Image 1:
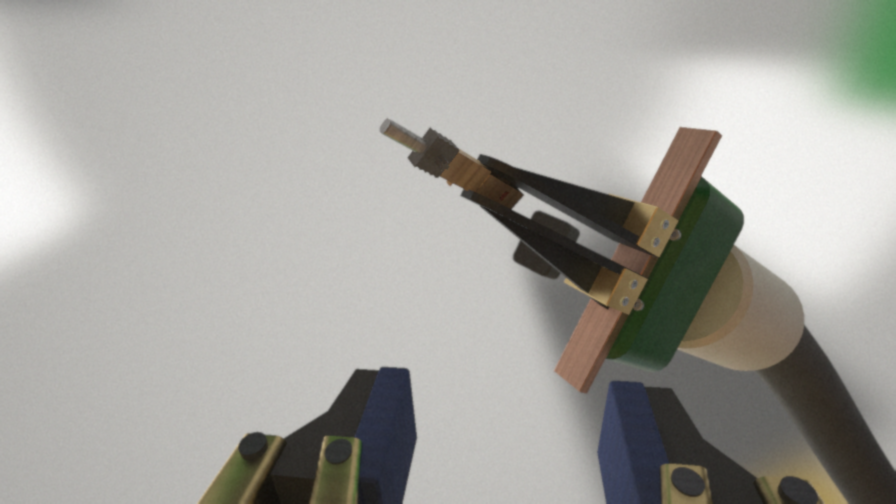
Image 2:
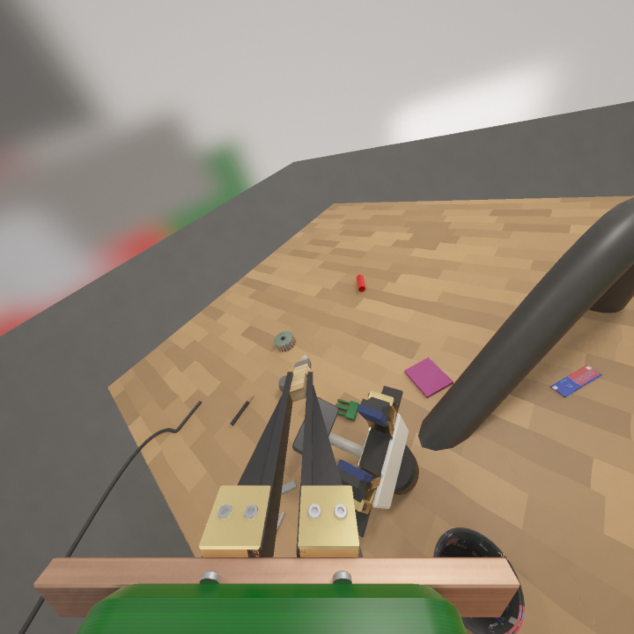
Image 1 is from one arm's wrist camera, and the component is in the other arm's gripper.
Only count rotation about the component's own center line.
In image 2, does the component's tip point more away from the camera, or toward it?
Away

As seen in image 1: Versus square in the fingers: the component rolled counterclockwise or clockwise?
Clockwise
